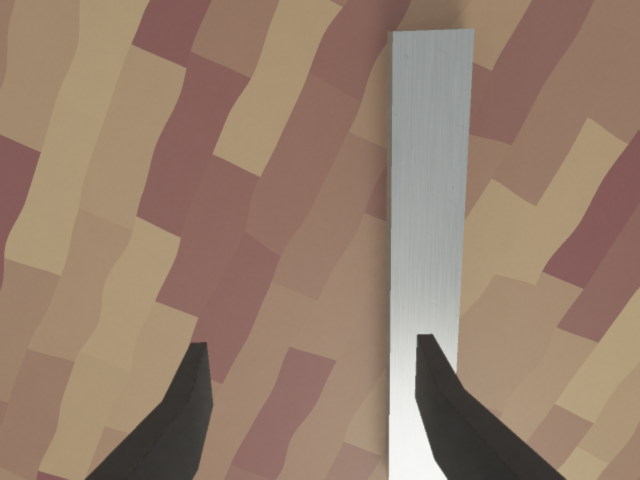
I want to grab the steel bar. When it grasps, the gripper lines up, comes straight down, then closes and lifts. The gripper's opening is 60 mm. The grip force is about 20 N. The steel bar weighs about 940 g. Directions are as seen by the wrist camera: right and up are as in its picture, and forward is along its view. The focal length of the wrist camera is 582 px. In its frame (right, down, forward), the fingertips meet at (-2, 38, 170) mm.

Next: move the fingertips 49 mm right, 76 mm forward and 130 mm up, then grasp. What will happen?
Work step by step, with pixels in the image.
Open fingertips: (360, 23) and (501, 19)
Their height above the table: 3 mm
Way in: clear.
The fingers overlap it by 13 mm from their tips.
Width at the pads: 32 mm
Once gripped, the pads press on it head-on.
Weight: about 940 g
Center of mass: (422, 286), 115 mm horizontally from the middle of where it's gripped
That's more twist than the pads can resist.
Answer: It swings in the fingers, since they grip too far from its center of mass.

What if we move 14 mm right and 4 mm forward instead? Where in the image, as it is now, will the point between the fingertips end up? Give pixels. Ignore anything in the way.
(360, 368)

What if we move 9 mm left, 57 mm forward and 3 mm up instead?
(291, 331)

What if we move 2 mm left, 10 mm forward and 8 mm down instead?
(306, 390)

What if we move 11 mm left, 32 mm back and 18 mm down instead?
(263, 478)

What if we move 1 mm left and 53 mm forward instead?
(311, 339)

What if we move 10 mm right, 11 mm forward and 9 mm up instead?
(345, 332)

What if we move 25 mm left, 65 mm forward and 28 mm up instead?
(252, 266)
